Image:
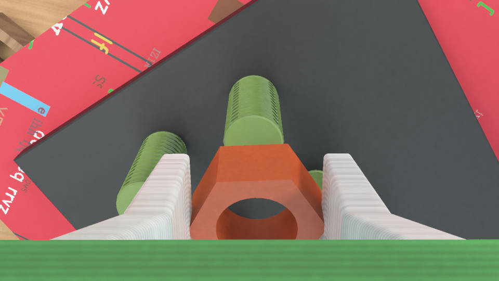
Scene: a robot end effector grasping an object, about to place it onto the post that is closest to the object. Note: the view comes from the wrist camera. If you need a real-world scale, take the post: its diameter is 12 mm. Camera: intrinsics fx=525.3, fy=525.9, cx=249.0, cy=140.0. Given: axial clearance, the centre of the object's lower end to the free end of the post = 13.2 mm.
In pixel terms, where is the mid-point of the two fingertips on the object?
x=256, y=213
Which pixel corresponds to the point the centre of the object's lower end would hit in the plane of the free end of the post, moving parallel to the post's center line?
x=256, y=157
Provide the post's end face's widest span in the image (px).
59
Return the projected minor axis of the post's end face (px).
54
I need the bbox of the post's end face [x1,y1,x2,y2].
[223, 115, 282, 169]
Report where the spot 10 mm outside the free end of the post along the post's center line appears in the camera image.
x=253, y=166
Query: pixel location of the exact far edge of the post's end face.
x=253, y=169
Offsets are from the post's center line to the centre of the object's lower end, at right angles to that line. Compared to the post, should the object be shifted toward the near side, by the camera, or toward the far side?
Toward the near side, 3.1 mm.
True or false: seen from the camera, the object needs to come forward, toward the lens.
True
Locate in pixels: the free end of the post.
x=253, y=143
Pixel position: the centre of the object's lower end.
x=256, y=190
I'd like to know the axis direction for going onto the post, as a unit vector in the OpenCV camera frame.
[0.01, -0.40, 0.92]
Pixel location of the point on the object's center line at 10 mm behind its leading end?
x=256, y=229
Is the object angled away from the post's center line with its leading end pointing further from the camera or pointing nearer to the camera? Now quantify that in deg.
8° nearer
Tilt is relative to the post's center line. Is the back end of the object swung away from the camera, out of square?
Yes
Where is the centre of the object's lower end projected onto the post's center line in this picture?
x=253, y=174
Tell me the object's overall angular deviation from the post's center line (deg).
8
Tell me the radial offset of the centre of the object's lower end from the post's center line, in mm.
3.2
